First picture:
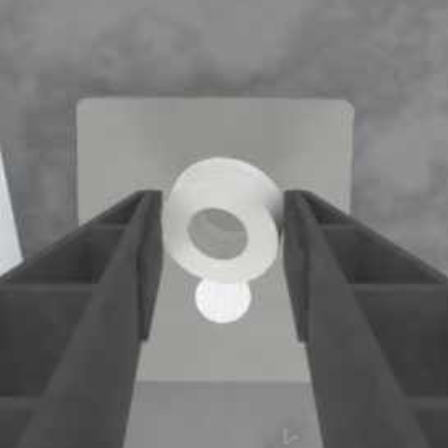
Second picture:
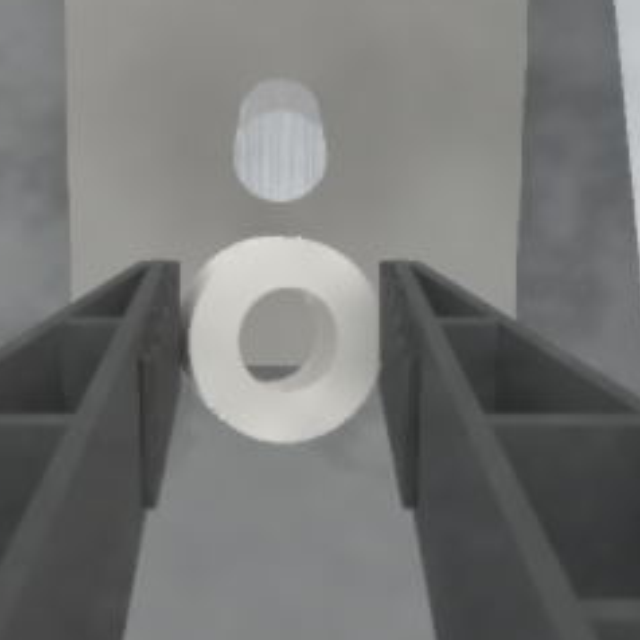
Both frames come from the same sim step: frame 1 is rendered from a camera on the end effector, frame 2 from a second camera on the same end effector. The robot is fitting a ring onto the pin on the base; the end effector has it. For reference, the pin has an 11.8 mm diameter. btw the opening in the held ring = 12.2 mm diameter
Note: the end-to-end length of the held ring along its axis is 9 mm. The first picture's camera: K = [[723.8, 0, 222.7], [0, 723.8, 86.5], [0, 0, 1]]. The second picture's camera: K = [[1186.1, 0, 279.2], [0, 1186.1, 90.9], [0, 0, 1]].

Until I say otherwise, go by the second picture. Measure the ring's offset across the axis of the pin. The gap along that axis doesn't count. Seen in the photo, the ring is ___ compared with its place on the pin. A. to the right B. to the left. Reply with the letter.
B

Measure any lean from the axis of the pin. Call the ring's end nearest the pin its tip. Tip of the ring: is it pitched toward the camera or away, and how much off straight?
Away, 16°

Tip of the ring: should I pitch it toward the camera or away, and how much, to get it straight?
Toward, 16°

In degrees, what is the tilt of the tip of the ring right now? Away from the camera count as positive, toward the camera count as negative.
+16°

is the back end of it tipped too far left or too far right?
right

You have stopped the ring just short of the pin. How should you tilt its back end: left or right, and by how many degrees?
Left, 14°

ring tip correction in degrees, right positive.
14

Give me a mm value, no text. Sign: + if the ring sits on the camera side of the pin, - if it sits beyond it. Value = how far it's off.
-22

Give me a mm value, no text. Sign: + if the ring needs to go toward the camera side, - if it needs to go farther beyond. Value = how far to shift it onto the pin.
22

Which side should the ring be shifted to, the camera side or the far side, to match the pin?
The camera side, 22 mm.
